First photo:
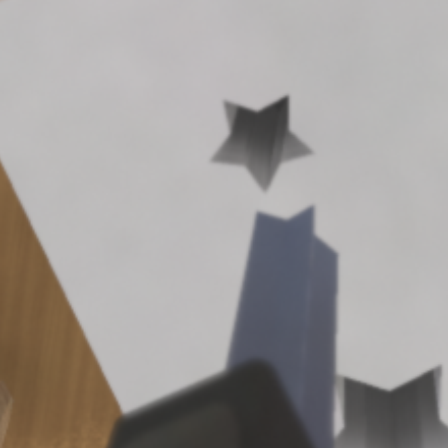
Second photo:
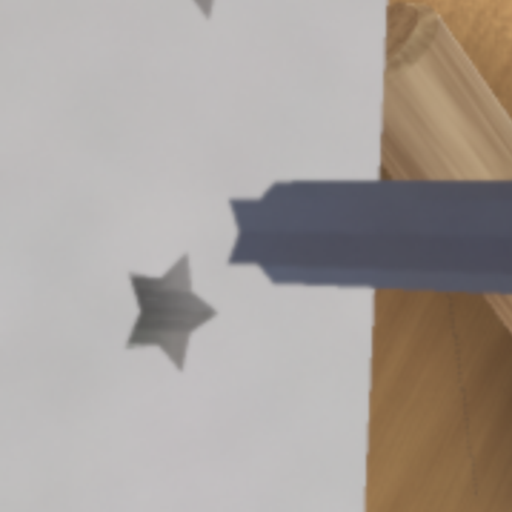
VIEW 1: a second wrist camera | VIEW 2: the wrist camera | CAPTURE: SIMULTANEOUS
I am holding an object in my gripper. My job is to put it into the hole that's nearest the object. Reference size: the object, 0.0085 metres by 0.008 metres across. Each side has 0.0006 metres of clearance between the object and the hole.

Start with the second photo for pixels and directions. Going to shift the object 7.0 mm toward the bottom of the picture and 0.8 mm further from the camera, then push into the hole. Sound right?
Not yet. Turn the object 2° clockwise, as seen from its tail end. Then make that move, and push it straight in.
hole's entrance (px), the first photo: (260, 140)
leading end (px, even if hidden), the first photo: (290, 243)
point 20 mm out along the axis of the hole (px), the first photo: (246, 208)
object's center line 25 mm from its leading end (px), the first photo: (275, 366)
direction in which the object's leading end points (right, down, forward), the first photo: [0.00, -0.19, 0.98]
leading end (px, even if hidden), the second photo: (257, 232)
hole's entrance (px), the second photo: (168, 311)
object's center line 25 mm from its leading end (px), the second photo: (485, 236)
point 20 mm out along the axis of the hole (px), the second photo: (328, 321)
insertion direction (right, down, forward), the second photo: [-0.76, -0.02, 0.65]
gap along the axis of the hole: 12.0 mm
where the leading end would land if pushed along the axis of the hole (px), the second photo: (165, 230)
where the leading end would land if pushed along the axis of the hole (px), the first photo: (295, 199)

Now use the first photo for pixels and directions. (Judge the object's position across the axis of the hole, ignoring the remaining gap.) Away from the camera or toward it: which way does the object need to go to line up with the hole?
toward
